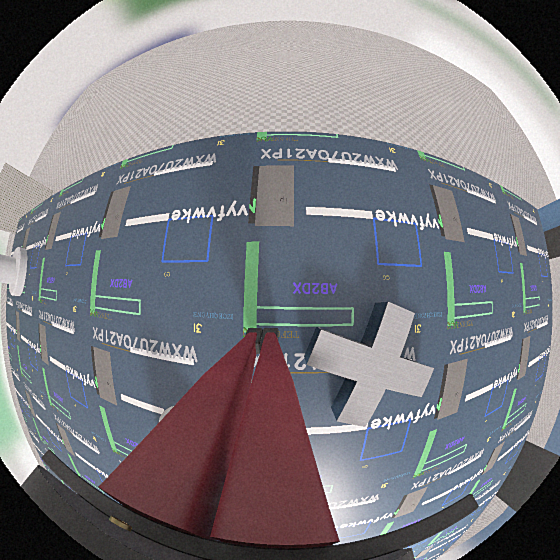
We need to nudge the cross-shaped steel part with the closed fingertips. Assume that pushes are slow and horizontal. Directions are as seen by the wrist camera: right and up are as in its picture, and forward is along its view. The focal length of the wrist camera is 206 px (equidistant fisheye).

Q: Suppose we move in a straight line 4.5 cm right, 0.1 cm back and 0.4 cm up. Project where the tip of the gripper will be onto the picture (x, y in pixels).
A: (333, 326)

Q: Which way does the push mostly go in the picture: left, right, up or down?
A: right

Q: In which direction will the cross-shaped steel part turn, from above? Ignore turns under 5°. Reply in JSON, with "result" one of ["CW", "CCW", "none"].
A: {"result": "CW"}

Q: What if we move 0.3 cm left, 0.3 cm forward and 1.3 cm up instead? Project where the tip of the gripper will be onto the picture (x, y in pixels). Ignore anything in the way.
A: (258, 312)

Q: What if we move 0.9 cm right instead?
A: (277, 333)

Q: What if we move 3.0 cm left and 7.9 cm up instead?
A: (219, 212)
